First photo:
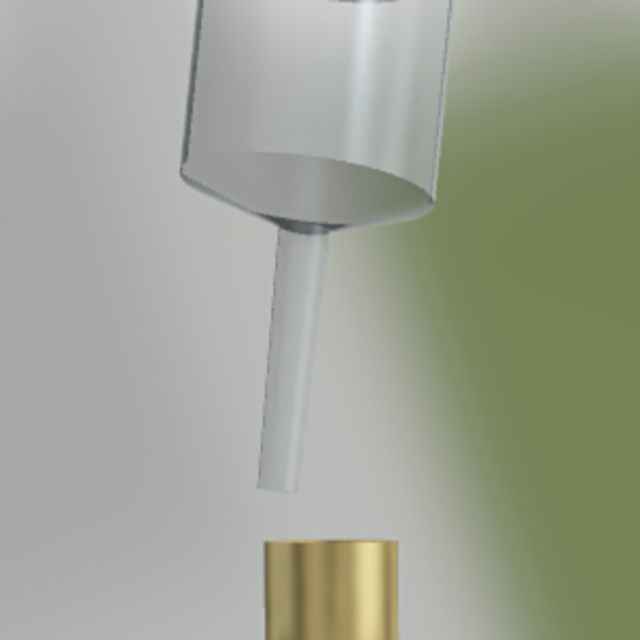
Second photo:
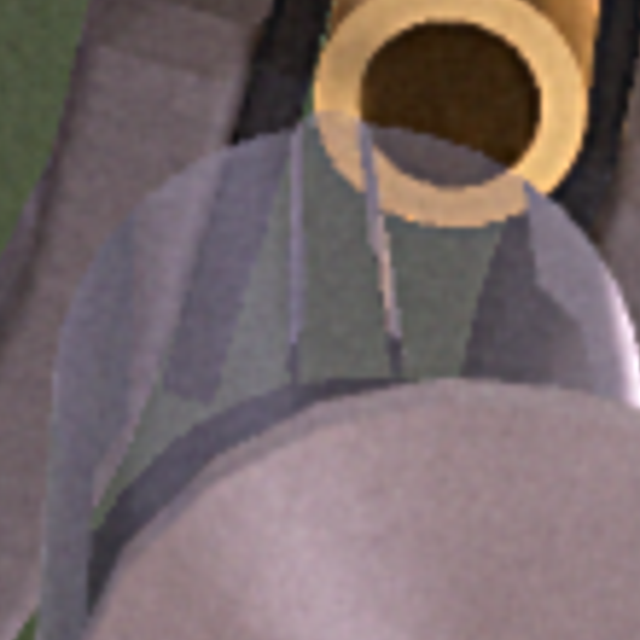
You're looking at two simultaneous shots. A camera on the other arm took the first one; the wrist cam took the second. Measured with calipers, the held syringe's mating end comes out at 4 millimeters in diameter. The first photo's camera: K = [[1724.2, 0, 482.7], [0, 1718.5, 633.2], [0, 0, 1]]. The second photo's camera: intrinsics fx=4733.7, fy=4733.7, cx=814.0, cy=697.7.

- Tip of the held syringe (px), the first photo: (277, 490)
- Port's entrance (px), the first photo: (331, 541)
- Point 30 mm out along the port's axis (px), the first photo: (328, 152)
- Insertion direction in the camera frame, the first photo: [0.00, 1.00, 0.08]
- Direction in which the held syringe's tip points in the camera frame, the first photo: [-0.10, 1.00, -0.01]
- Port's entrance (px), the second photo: (450, 104)
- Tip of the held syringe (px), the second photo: (331, 149)
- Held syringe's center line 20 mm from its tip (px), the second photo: (346, 358)
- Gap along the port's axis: 4.0 mm
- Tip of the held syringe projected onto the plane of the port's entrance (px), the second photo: (341, 106)
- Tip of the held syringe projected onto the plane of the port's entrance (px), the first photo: (278, 541)

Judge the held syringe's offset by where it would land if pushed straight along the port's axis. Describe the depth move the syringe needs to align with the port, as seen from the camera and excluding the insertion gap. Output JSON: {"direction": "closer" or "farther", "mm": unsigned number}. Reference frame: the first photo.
{"direction": "farther", "mm": 1.0}

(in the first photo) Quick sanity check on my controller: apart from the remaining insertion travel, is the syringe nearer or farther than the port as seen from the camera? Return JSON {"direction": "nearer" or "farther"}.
{"direction": "nearer"}

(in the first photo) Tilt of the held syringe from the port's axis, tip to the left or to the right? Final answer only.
Left

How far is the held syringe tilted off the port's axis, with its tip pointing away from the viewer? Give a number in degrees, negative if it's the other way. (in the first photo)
-4.9

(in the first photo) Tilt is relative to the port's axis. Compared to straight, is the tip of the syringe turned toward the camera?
Yes

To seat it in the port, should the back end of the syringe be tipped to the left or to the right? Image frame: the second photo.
left

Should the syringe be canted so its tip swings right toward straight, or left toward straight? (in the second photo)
Right
